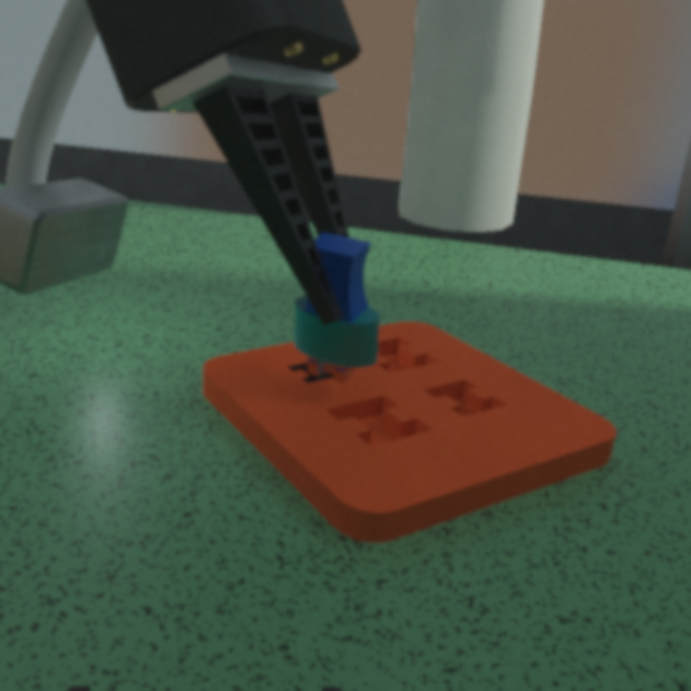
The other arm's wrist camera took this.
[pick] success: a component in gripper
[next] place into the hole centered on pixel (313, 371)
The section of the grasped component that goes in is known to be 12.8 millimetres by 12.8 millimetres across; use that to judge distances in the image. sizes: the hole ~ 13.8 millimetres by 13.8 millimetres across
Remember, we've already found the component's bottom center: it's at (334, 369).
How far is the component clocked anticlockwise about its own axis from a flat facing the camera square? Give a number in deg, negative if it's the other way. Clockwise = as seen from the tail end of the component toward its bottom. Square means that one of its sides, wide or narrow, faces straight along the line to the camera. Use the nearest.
-26
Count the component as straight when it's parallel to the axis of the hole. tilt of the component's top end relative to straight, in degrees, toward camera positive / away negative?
+5°
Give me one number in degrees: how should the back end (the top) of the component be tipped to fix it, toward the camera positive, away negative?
-5°
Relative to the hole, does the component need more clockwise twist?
Yes.
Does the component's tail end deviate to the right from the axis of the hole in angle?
no
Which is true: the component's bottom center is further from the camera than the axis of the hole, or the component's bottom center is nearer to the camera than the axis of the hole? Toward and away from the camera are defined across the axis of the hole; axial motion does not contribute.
nearer
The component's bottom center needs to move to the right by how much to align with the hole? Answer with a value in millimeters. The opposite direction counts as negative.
-6.8
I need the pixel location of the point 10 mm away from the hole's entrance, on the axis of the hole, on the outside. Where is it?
(316, 344)
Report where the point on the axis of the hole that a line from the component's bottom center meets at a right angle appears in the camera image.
(315, 348)
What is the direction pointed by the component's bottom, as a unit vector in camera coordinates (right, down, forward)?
[0.02, 0.92, 0.40]
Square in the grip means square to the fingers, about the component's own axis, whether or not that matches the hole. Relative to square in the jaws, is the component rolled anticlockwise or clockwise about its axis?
clockwise
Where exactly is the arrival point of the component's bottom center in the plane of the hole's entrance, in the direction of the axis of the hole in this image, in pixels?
(332, 393)
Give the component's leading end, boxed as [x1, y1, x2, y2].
[309, 357, 359, 382]
